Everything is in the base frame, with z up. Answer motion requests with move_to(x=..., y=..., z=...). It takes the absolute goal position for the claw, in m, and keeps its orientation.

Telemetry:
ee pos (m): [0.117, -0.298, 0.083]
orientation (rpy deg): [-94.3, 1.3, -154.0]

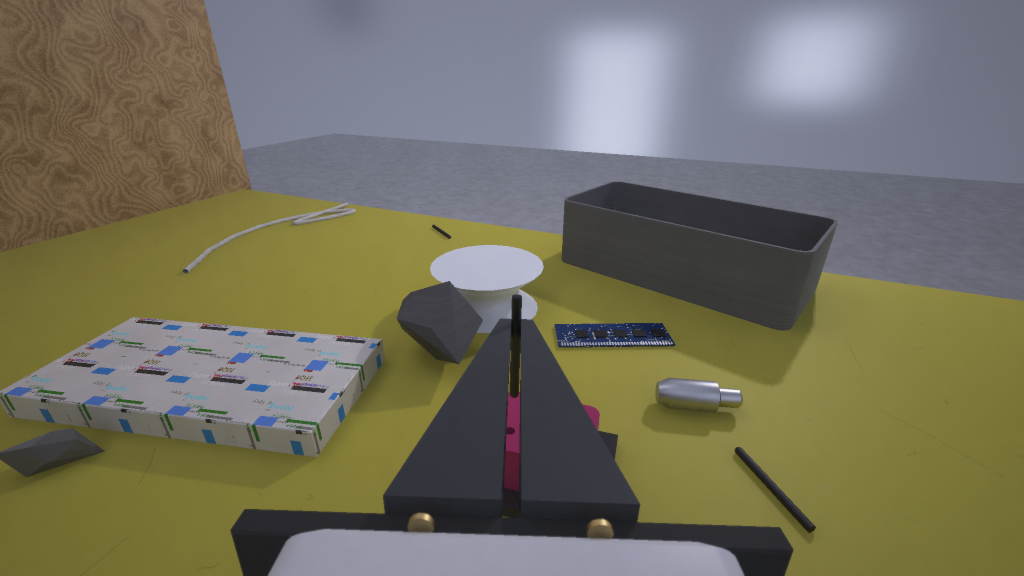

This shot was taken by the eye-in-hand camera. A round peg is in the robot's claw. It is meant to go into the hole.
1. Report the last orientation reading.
[-94.3, 1.3, -154.0]
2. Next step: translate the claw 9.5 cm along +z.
move_to(x=0.117, y=-0.298, z=0.178)
